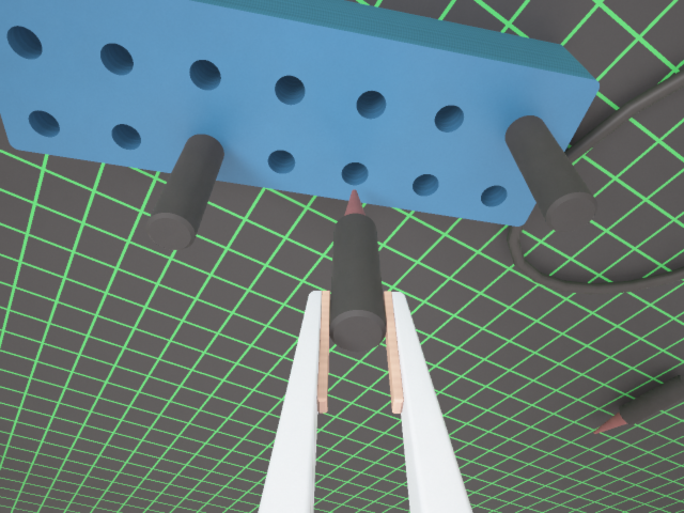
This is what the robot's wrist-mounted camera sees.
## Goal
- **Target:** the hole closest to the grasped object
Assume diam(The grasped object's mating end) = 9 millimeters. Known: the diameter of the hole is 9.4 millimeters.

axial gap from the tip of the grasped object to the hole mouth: 6 mm
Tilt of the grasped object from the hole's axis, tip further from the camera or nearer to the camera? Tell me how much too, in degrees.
7 degrees further
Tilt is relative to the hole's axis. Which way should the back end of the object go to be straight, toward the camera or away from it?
Away from the camera, by 7°.
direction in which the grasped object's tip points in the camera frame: [0.01, -0.57, 0.82]
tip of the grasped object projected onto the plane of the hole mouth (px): (354, 181)
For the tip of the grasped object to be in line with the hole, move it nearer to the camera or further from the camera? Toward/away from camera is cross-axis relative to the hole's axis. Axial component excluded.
nearer
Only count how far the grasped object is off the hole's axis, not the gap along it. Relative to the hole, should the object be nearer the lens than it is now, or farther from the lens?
Nearer
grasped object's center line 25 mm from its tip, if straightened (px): (355, 238)
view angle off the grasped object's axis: 27 degrees
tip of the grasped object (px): (354, 191)
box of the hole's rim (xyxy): [341, 162, 368, 185]
